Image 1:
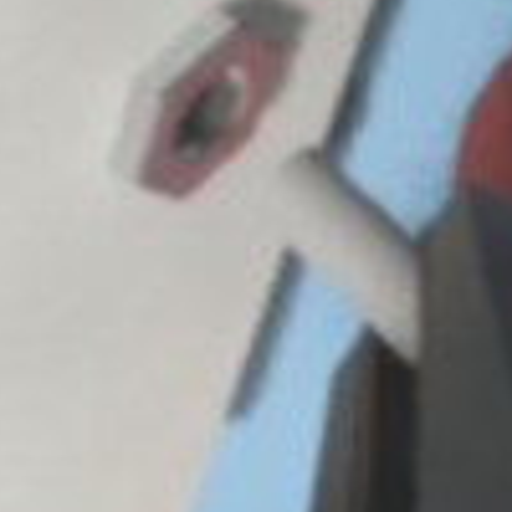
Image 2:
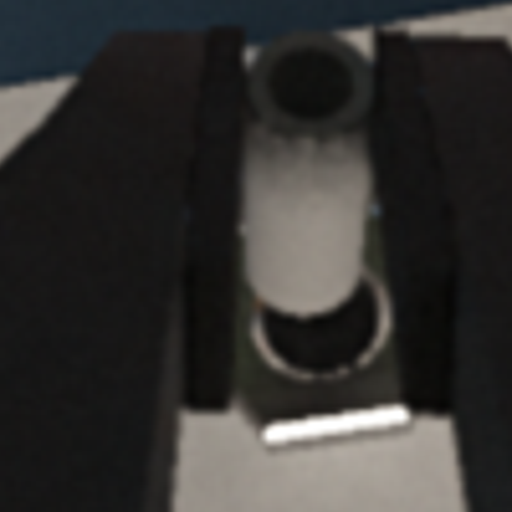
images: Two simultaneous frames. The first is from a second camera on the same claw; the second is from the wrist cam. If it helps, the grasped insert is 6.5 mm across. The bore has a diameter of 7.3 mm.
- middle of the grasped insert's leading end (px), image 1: (287, 179)
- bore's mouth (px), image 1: (210, 118)
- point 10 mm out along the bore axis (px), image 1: (311, 192)
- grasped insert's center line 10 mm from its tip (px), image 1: (383, 271)
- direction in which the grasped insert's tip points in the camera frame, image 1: [-0.69, -0.67, 0.28]
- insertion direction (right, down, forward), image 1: [-0.76, -0.56, 0.34]
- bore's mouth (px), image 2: (320, 315)
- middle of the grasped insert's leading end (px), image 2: (302, 261)
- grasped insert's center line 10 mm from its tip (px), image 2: (306, 172)
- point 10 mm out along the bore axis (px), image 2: (299, 235)
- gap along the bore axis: 8.1 mm
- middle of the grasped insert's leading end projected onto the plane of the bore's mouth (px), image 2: (319, 324)
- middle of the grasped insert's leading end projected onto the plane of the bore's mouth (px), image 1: (205, 119)

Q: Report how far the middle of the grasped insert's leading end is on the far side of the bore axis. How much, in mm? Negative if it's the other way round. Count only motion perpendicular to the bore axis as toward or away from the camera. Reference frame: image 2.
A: -0.6

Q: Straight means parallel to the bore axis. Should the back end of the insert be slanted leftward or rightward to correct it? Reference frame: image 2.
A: It should be slanted leftward.

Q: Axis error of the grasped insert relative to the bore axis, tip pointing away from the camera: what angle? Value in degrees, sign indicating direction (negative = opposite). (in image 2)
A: +2

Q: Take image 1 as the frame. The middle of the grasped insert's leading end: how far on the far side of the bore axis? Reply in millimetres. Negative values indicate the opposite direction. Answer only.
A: -0.6

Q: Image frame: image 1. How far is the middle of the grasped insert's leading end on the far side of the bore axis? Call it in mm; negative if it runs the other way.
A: -0.6
